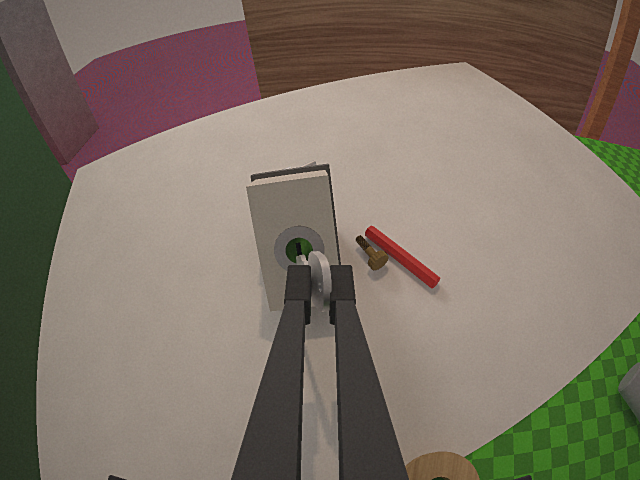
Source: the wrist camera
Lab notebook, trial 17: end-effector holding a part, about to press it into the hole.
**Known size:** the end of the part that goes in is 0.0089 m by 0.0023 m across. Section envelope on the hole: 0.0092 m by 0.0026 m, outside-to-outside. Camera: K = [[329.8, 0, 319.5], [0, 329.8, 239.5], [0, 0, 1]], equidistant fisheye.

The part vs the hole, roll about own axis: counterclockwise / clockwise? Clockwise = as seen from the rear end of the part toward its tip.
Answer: clockwise
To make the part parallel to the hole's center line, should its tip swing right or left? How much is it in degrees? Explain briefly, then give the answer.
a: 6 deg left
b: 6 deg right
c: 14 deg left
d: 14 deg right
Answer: Tip at x=298, y=258
50 mm back along its center line: x=326, y=289
If it were straight, that would be at x=294, y=302
The difference has a component of 30.5 px right
At about 2.56 px/mm, that's 30.5 / 2.56 = 11.9 mm
Its rear end leans asin(11.9 / 50) = 14° that way, so its tip points left
So: d
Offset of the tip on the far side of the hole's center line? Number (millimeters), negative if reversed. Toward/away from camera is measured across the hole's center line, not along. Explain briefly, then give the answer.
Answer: Tip at x=298, y=258, hole at x=299, y=250
Gap along the axis ≈ 3.4 mm
Pushed straight in, it lands at x=298, y=256
Its miss has a component of 5.6 px away from the camera
Scale that way ≈ 1.75 px/mm
Offset = 5.6 / 1.75 = 3.2 mm
So: 3.2
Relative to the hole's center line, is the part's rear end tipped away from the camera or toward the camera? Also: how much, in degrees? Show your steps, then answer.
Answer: Tip at x=298, y=258
50 mm back along its center line: x=326, y=289
If it were straight, that would be at x=294, y=302
The difference has a component of 13.9 px toward the camera
At about 2.28 px/mm, that's 13.9 / 2.28 = 6.1 mm
Its rear end leans asin(6.1 / 50) = 7° that way, so its tip points away from the camera
So: 7 deg toward
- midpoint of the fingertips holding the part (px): x=319, y=277
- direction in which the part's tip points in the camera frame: [-0.28, -0.19, 0.94]
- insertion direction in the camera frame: [-0.03, -0.29, 0.96]
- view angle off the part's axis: 19 deg
